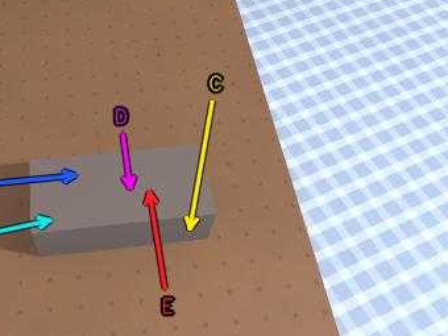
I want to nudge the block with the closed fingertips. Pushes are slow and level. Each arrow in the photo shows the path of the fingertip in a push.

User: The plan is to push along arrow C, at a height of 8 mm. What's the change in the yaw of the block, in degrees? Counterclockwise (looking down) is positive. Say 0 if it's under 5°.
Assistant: -41
